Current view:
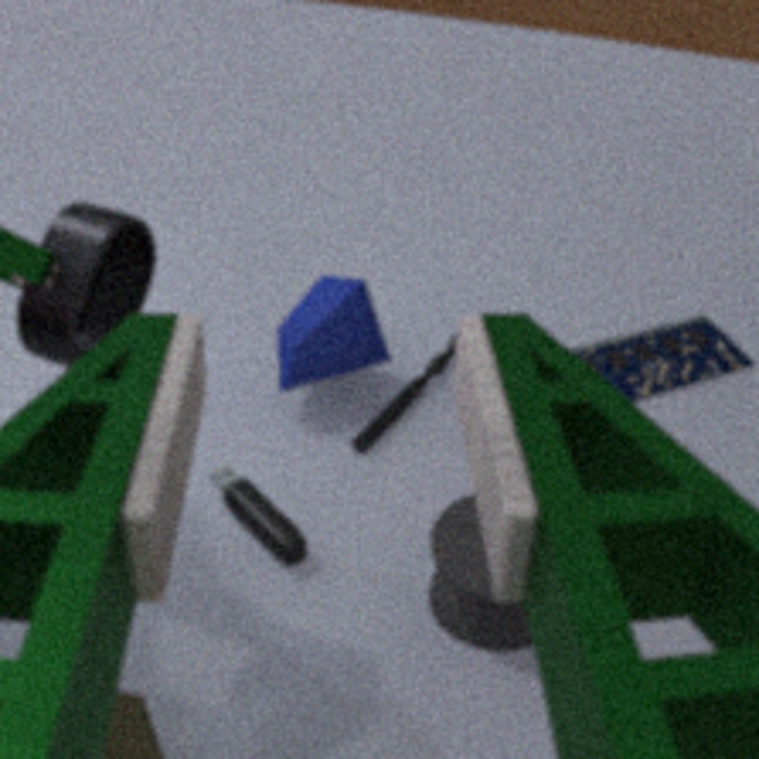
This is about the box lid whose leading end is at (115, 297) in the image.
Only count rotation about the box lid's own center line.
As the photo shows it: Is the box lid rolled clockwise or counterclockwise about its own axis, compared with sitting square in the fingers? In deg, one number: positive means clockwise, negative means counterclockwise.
3
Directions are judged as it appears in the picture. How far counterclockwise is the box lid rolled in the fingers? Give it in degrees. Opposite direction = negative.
-3
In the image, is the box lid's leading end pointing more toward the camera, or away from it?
toward
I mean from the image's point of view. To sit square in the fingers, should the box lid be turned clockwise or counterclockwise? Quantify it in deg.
counterclockwise, 3 deg
